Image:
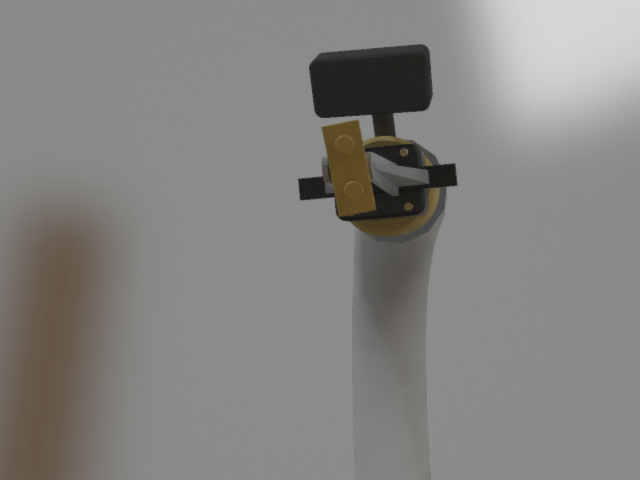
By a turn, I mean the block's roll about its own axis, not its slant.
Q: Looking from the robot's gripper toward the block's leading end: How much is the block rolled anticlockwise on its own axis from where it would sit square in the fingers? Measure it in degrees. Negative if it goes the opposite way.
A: -6
